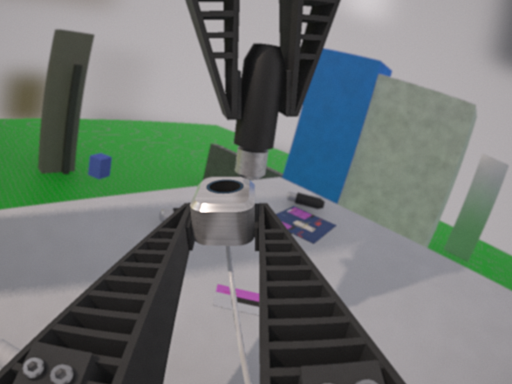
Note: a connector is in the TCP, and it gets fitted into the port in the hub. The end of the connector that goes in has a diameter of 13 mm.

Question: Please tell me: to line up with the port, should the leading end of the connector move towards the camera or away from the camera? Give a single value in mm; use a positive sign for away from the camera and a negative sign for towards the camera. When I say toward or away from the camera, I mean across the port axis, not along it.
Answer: -2.3
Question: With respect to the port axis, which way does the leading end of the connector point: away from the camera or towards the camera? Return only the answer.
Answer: Towards
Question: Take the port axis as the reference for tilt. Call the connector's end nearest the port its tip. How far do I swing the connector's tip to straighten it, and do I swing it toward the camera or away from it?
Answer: 3°, away from the camera
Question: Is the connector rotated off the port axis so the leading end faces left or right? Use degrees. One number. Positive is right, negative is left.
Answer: -8
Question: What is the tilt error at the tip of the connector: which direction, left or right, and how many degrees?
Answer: Left, 8°
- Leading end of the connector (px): (249, 176)
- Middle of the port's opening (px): (225, 186)
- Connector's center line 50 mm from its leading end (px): (264, 59)
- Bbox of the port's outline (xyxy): [209, 180, 240, 192]
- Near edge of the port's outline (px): (224, 192)
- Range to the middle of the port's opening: 14.2 cm
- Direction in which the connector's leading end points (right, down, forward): [-0.13, 0.93, 0.34]
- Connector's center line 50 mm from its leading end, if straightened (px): (248, 57)
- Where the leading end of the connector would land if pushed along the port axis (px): (249, 183)
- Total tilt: 8°
